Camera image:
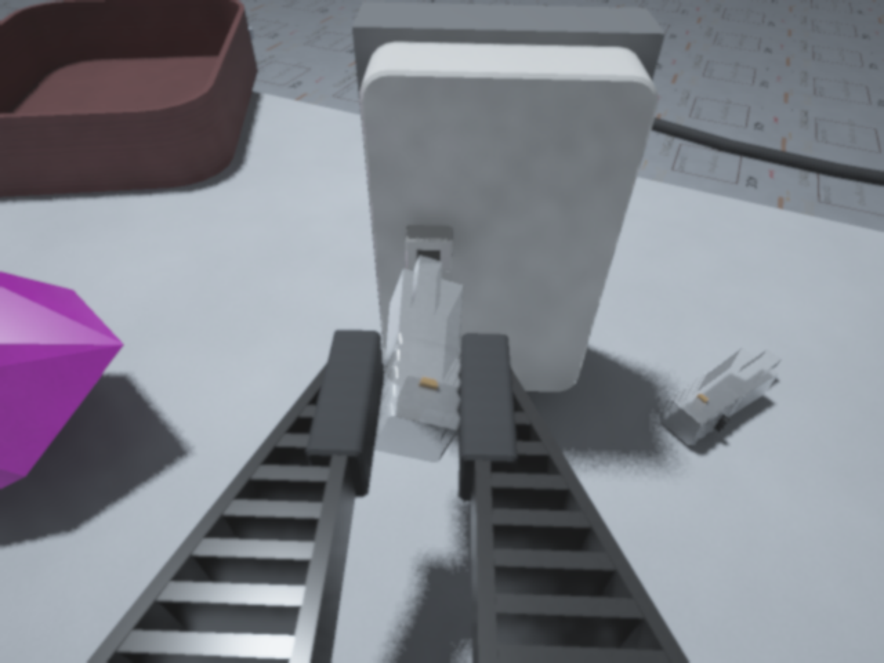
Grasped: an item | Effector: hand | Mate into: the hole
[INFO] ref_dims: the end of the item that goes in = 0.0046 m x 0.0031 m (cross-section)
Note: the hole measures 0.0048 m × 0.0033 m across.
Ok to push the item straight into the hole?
No. Twist the item 18° anticlockwise, as seen from its rear end. Then slide it straight in.
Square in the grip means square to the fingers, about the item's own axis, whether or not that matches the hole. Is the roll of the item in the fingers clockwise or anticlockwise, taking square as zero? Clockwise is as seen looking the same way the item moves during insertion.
clockwise
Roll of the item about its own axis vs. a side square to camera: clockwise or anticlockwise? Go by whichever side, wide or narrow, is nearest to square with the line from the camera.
clockwise
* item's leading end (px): (428, 264)
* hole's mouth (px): (428, 256)
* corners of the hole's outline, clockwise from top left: (416, 249), (440, 250), (440, 263), (416, 263)
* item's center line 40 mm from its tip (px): (414, 440)
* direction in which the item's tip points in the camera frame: [0.03, -0.71, 0.70]
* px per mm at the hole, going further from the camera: 4.0
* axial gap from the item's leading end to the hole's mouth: 2.5 mm
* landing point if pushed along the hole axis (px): (429, 256)
